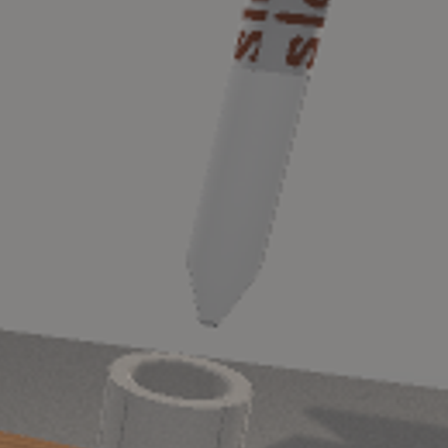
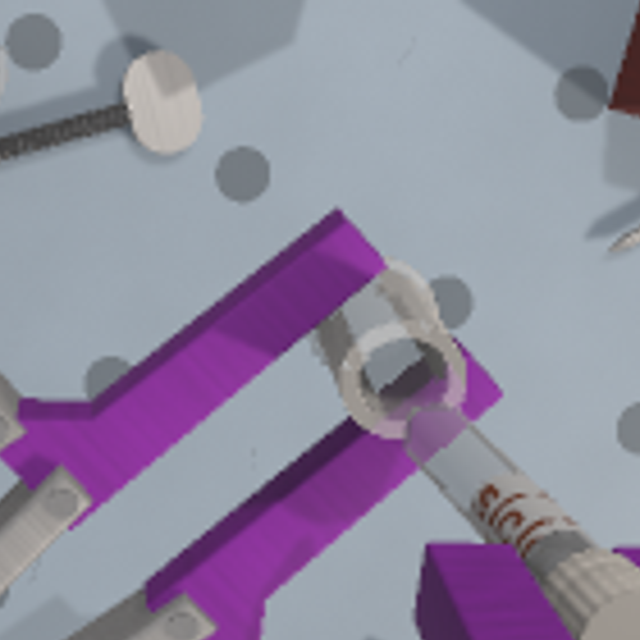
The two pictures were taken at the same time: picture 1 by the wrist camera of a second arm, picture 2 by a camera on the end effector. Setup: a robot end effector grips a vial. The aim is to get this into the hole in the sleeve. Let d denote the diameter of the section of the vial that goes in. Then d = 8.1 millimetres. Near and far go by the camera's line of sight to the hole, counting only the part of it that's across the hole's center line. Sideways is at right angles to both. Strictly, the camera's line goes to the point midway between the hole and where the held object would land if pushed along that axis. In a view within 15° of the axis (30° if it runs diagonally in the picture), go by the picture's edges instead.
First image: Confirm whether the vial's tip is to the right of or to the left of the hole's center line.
right
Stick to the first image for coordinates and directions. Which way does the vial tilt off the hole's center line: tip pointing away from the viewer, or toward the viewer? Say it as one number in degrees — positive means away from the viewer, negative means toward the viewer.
-8
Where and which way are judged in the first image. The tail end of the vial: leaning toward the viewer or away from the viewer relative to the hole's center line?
away
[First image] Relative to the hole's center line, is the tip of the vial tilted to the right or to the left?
left
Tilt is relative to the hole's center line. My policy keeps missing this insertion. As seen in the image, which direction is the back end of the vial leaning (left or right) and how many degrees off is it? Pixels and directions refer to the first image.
Right, 3 degrees
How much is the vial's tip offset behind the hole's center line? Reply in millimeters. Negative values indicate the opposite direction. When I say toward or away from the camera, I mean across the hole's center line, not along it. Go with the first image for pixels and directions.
-0.1
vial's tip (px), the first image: (208, 324)
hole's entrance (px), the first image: (179, 378)
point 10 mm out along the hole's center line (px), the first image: (192, 301)
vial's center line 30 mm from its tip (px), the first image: (270, 68)
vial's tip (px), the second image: (416, 414)
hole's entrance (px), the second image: (403, 380)
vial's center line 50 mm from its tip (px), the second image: (585, 591)
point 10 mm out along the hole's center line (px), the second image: (416, 405)
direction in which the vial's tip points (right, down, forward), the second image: [-0.07, -0.31, 0.95]
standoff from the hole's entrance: 7.6 mm
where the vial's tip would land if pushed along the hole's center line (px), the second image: (406, 395)
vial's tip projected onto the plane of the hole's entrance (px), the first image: (198, 382)
